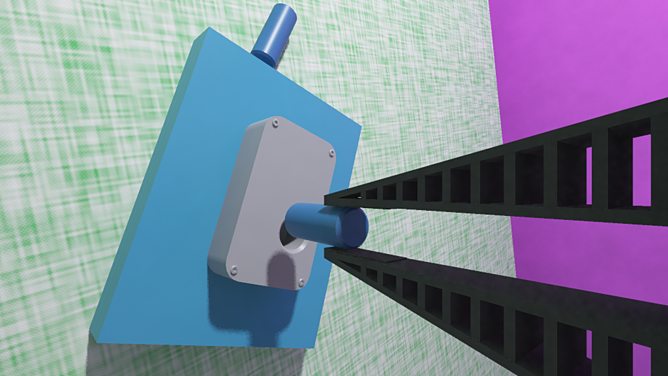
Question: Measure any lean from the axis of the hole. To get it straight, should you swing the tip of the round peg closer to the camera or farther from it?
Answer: closer

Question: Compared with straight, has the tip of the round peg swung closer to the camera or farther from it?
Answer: farther

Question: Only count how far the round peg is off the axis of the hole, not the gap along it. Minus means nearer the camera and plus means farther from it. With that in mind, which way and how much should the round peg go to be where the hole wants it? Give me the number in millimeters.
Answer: +13 mm

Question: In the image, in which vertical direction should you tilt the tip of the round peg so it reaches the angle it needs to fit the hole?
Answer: Down

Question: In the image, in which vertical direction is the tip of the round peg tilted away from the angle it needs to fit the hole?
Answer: Up

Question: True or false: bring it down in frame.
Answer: True

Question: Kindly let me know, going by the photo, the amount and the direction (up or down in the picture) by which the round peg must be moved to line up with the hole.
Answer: Down, 8 mm

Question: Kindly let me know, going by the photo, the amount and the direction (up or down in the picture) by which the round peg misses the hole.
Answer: Up, 8 mm
